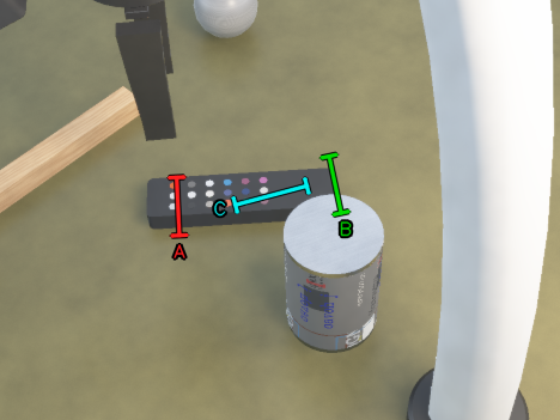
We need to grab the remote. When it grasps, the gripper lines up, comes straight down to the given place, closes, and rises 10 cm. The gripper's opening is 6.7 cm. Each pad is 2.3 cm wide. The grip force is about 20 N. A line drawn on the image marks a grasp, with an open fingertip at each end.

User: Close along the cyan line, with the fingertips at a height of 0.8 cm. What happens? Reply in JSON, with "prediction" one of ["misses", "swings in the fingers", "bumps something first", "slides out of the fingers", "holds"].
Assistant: {"prediction": "bumps something first"}
